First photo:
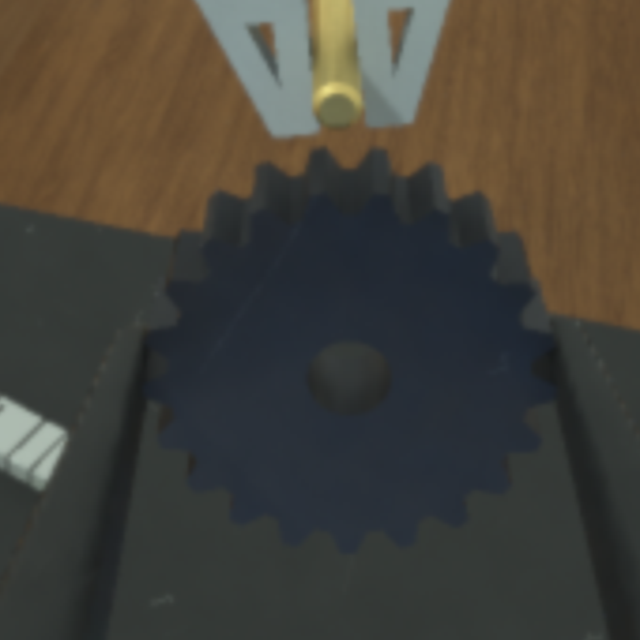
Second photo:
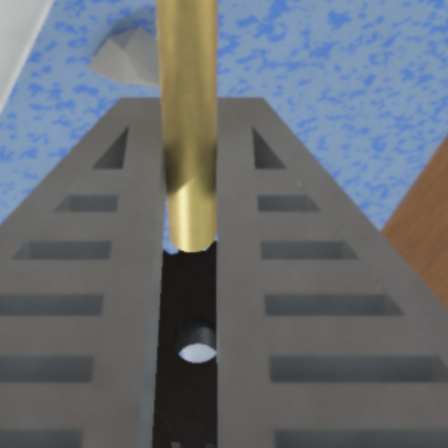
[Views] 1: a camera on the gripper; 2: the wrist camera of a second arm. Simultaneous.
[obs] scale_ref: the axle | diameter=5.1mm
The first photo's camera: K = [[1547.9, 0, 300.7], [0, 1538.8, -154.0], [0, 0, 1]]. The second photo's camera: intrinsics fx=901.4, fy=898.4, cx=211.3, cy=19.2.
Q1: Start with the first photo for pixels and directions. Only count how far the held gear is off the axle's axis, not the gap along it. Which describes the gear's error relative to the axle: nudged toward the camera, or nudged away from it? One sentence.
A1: It's nudged away from the camera.
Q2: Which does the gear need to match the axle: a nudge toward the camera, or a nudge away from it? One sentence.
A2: It needs a nudge toward the camera.
